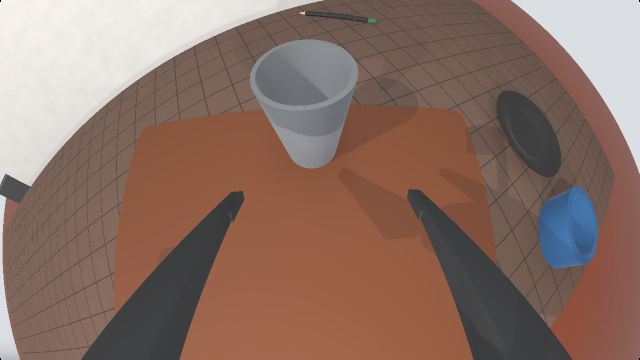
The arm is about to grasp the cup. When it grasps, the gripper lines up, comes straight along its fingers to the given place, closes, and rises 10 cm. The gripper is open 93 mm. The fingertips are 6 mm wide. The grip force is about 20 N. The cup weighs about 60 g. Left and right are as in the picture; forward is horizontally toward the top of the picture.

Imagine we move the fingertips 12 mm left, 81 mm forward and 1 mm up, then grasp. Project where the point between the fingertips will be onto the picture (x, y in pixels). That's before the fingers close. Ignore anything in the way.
(307, 84)

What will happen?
It's held firmly, and lifts cleanly.

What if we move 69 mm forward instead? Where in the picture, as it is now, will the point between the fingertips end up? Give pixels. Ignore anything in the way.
(324, 97)
